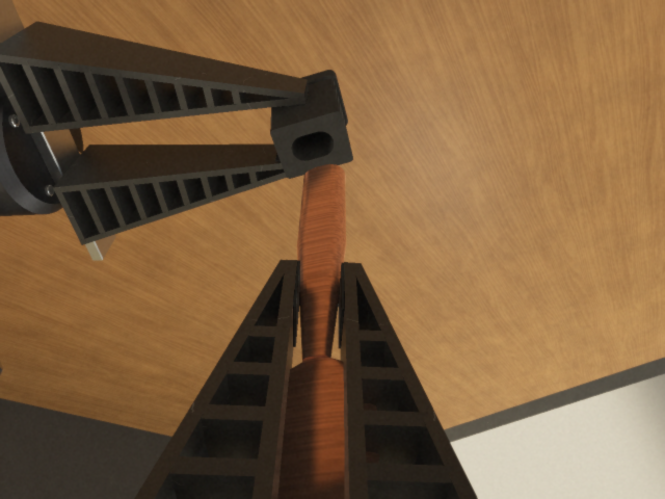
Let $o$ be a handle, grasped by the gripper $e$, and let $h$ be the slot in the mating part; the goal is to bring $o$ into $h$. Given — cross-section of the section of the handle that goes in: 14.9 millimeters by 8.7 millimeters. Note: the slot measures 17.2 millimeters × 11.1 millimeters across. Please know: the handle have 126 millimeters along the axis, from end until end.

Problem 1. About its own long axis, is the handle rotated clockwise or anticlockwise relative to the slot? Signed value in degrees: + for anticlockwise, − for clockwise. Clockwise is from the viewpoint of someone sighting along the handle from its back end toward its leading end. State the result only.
1
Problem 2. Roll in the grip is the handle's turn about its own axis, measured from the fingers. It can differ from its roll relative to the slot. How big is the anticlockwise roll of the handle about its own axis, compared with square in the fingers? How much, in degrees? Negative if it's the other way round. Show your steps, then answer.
Across its leading end, its midline runs from (312, 174) to (336, 168)
Square in the fingers, that would run from (312, 170) to (336, 172)
So it's rolled about 18° anticlockwise
Final answer: 18
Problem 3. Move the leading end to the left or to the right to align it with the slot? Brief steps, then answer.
Leading end at (324, 171), slot at (312, 146)
Gap along the axis ≈ 25.7 mm
Pushed straight in, it lands at (320, 139)
Its miss has a component of 8.4 px to the right
Scale that way ≈ 2.51 px/mm
Offset = 8.4 / 2.51 = 3.3 mm
Final answer: Left
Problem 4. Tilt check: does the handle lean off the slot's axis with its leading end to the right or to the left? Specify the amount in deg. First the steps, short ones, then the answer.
Leading end at (324, 171)
50 mm back along its center line: (320, 262)
If it were straight, that would be at (336, 258)
The difference has a component of 15.8 px to the left
At about 3.54 px/mm, that's 15.8 / 3.54 = 4.5 mm
Its back end leans asin(4.5 / 50) = 5° that way, so its leading end points to the right
Final answer: Right, 5°
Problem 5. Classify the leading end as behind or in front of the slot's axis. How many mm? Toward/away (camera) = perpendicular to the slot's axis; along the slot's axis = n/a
In front, 2.5 mm
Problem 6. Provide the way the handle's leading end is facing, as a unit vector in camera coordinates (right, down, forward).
[0.01, -0.63, 0.77]
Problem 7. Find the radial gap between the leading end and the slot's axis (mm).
4.1 mm
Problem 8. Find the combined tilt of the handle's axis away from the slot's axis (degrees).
5°
